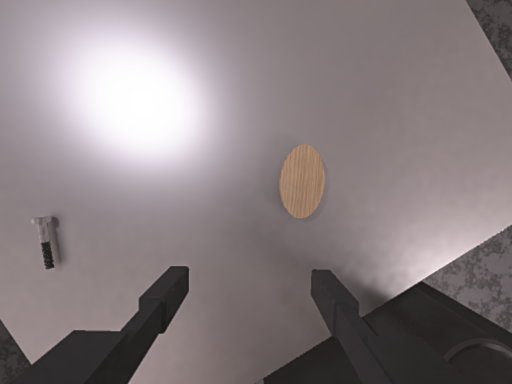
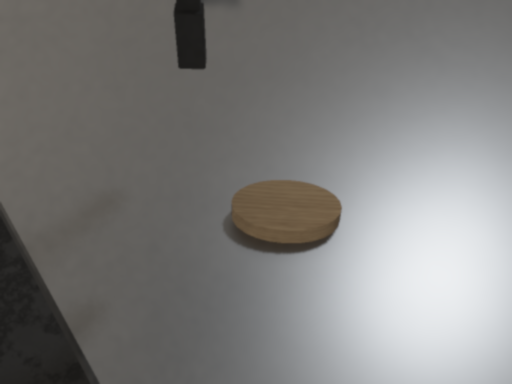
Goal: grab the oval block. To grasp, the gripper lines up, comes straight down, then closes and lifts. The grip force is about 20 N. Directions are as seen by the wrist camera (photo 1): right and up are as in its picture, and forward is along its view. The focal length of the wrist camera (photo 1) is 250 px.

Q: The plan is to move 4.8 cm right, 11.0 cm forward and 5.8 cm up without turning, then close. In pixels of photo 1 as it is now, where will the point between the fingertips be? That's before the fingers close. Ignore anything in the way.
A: (302, 180)

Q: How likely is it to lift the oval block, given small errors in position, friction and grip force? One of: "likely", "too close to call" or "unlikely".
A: likely

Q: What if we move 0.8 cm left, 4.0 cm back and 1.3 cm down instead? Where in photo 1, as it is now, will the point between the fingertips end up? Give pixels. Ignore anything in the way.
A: (225, 355)

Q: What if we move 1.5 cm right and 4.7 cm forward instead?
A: (272, 257)
